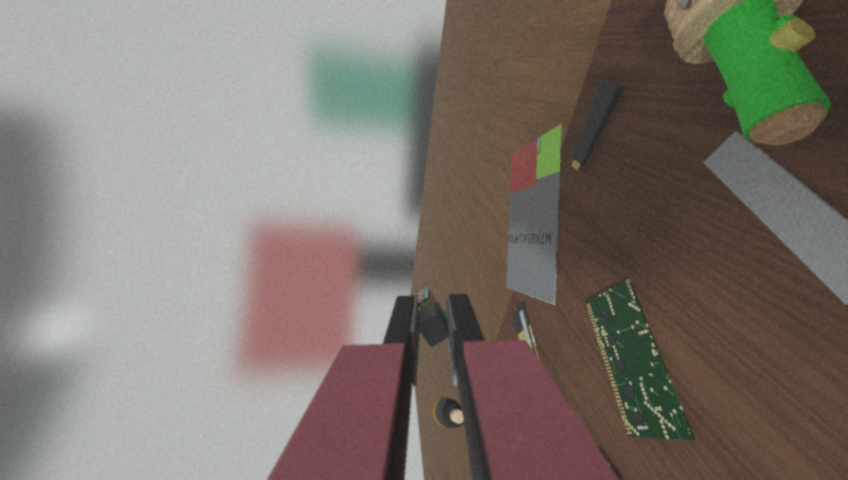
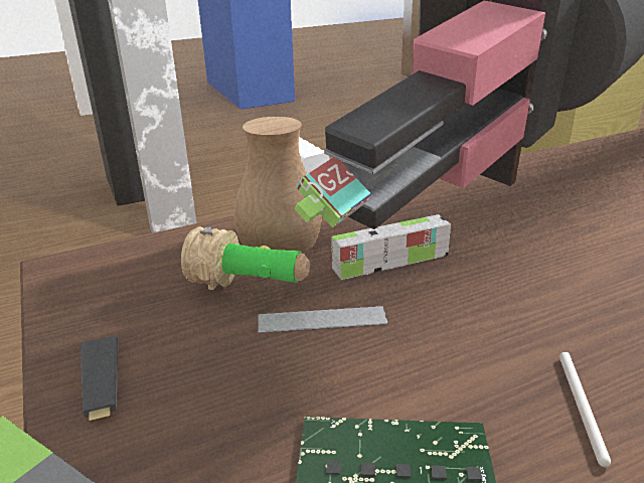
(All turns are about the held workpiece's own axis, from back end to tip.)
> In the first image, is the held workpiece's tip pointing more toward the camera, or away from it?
Away
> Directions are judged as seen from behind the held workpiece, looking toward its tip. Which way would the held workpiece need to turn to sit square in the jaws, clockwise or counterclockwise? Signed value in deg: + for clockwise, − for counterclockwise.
+32
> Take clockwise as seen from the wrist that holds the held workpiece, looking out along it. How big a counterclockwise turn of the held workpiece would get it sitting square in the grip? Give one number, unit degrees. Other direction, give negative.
-32
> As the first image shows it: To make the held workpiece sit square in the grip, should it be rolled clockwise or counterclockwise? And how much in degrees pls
Clockwise, 32°
